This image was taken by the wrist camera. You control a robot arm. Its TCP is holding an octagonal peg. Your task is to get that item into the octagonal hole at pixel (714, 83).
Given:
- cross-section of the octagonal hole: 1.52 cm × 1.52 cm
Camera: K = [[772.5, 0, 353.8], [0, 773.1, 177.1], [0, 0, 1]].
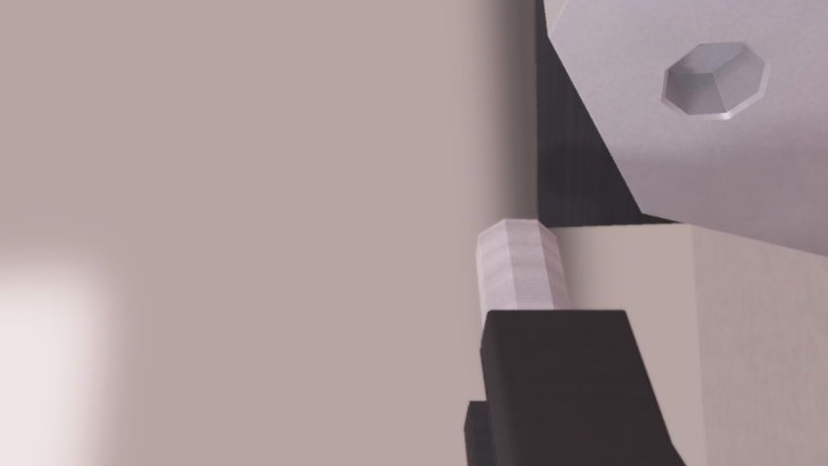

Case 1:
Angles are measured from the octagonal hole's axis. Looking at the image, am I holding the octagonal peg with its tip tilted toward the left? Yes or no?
Yes
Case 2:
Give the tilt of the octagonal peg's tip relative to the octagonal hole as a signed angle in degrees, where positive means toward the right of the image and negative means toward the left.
-5°
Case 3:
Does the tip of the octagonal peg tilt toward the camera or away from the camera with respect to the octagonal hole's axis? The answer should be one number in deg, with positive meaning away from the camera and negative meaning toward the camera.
3
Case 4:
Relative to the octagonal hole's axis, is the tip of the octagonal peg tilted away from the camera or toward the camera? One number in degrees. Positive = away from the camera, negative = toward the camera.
3
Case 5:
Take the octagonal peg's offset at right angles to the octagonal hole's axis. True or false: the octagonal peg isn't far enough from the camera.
False
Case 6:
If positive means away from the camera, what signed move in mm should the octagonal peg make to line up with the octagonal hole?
-21.6 mm
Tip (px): (515, 246)
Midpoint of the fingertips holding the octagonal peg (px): (537, 376)
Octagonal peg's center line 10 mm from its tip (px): (521, 285)
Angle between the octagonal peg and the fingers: 4 degrees
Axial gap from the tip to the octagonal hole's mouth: 11.6 mm
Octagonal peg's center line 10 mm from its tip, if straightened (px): (517, 288)
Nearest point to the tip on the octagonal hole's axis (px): (730, 128)
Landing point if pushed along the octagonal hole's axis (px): (513, 202)
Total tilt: 5 degrees
